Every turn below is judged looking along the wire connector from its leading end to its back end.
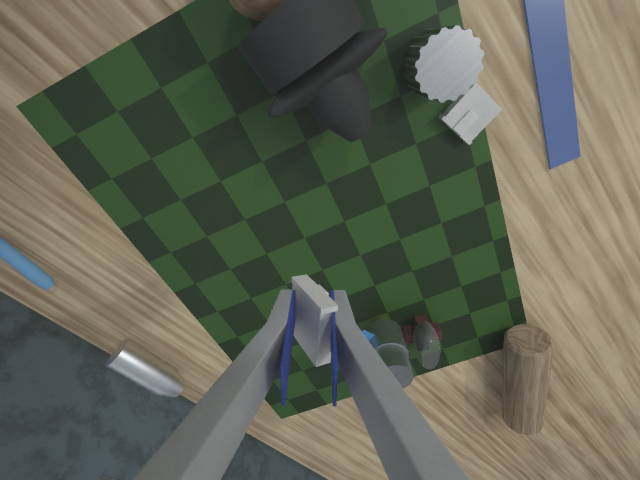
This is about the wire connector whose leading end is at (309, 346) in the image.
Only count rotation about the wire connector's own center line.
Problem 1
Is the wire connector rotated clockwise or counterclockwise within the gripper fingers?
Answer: Clockwise
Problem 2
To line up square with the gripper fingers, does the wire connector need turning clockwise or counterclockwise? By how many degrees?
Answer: 28 degrees counterclockwise
